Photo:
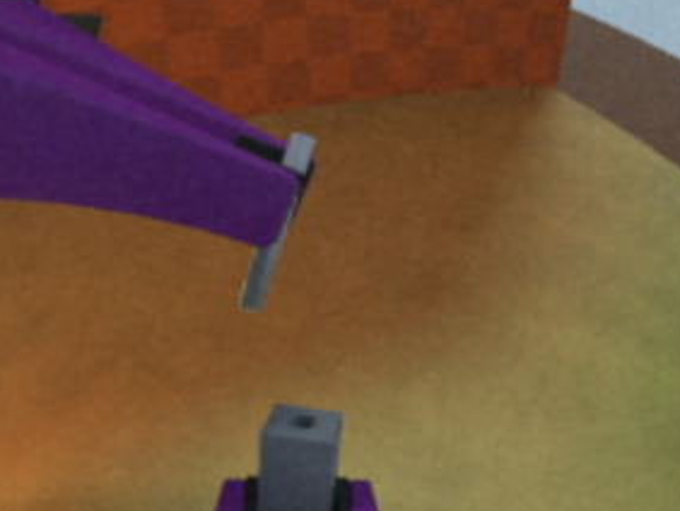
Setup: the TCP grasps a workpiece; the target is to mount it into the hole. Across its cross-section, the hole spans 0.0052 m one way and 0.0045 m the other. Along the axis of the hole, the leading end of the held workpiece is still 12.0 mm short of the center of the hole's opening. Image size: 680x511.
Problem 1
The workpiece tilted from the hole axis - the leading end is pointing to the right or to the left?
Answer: Left
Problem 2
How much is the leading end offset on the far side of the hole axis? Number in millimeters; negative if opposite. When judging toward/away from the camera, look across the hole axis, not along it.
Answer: 19
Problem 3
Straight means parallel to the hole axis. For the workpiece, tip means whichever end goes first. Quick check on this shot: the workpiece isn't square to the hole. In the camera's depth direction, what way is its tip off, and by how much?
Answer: Toward the camera, 8°
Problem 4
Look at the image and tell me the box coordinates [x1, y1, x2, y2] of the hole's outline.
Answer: [287, 414, 318, 427]
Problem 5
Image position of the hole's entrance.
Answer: [303, 420]
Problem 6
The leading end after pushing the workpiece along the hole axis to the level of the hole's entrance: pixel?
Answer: [247, 372]
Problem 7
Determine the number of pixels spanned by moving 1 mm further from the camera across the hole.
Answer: 2.9
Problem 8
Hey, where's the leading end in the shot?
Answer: [249, 309]
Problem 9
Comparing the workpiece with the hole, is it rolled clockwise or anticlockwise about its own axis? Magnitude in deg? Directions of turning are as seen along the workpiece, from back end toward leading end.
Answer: Can't tell exactly from this view: somewhere between 45 degrees clockwise and 3 degrees clockwise. I'd look again from closer, or from another side.
